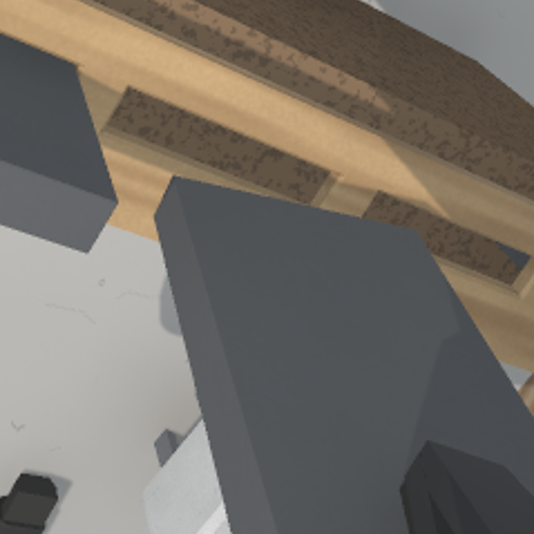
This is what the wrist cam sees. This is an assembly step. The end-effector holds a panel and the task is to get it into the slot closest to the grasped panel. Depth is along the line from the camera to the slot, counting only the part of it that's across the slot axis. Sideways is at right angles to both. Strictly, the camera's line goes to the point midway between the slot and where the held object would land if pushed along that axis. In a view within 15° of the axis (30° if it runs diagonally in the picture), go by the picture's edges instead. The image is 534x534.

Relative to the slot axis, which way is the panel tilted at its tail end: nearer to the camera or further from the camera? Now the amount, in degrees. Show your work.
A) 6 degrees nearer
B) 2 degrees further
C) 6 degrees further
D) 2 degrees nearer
If it were straight, the panel would be seen about 41° from end-on
It's seen about 43° from end-on
Its tail end leans 43 - 41 = 2° further from the camera, so its leading end points nearer to the camera
Answer: B
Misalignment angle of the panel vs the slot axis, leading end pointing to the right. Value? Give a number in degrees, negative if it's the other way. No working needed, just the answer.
+5
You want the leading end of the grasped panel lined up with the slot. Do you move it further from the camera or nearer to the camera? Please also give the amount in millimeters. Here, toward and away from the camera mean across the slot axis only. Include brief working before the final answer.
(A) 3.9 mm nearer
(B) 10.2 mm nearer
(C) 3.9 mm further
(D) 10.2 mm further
Leading end at (290, 222), slot at (228, 156)
Gap along the axis ≈ 14.9 mm
Pushed straight in, it lands at (255, 164)
Its miss has a component of 21.0 px further from the camera
Scale that way ≈ 5.44 px/mm
Offset = 21.0 / 5.44 = 3.9 mm
Answer: A
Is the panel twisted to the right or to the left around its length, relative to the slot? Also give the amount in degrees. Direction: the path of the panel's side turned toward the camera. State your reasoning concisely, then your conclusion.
Across its leading end, its midline runs from (162, 195) to (405, 247)
Matched to the slot, that would run from (173, 176) to (394, 263)
So it's rolled about 9° to the left
Answer: 9 degrees left
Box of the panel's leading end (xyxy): [153, 174, 415, 265]
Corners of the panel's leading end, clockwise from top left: (172, 174), (415, 229), (394, 265), (153, 215)
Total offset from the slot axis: 4.8 mm
